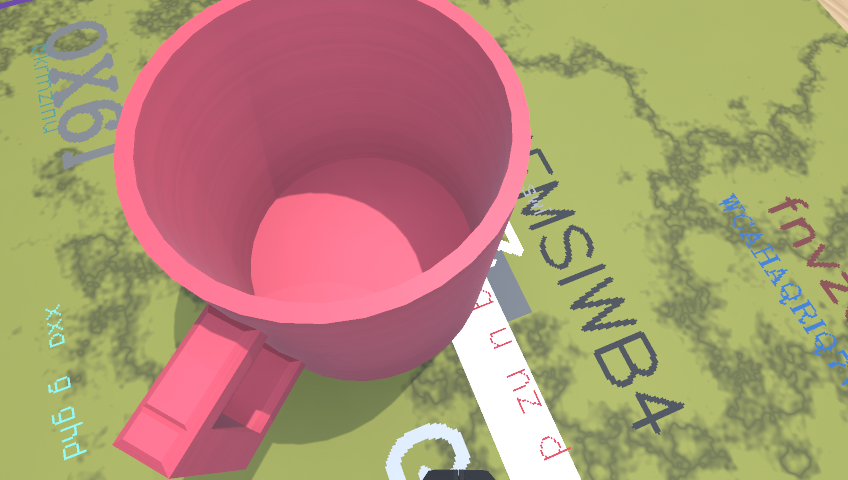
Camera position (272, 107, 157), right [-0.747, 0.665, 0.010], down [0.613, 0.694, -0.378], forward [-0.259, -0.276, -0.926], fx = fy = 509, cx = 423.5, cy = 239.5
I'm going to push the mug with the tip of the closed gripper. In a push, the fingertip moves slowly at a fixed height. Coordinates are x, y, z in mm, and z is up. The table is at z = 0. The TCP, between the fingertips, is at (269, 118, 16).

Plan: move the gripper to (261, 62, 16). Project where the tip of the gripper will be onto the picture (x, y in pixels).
(344, 293)

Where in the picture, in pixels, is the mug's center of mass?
(341, 235)

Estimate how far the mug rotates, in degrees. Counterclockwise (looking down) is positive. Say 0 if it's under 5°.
-12

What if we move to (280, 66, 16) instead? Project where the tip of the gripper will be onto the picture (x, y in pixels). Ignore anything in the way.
(300, 347)
